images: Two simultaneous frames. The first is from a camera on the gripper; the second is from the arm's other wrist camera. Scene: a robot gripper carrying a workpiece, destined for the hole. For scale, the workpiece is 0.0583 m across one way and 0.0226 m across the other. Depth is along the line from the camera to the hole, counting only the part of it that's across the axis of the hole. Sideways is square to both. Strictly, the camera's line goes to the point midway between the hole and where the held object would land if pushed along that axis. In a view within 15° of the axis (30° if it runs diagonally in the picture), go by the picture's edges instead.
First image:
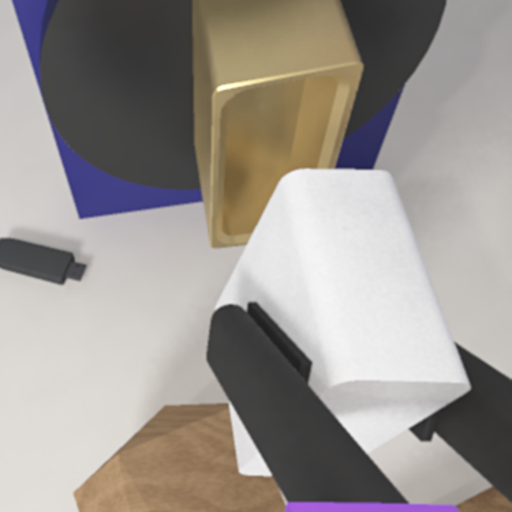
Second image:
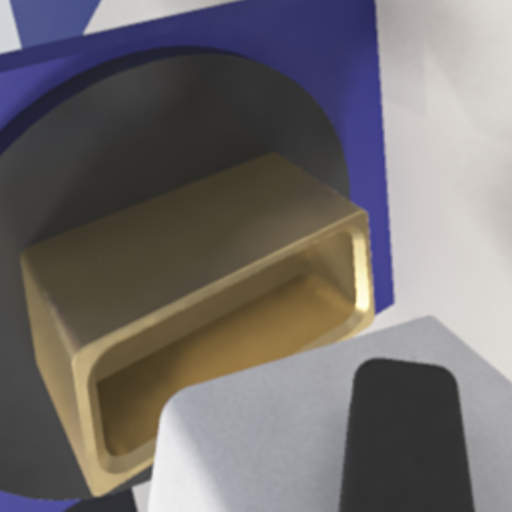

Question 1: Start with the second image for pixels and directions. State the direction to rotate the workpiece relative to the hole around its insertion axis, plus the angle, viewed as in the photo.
counterclockwise, 14°
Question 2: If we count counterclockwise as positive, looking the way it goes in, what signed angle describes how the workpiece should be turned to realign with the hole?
14°
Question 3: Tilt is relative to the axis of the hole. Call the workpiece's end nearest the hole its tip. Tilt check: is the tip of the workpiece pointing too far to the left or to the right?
right
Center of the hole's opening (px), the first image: (271, 175)
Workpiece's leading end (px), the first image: (289, 254)
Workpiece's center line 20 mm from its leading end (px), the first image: (305, 325)
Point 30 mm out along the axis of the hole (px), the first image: (293, 272)
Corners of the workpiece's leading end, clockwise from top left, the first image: (286, 168), (399, 170), (291, 315), (212, 313)
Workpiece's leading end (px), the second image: (313, 407)
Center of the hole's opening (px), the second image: (248, 336)
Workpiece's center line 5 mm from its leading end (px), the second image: (327, 425)
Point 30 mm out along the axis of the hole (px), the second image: (327, 426)
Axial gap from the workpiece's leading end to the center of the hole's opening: 25 mm
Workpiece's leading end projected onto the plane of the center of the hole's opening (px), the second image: (249, 335)
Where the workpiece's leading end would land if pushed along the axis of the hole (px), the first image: (271, 176)
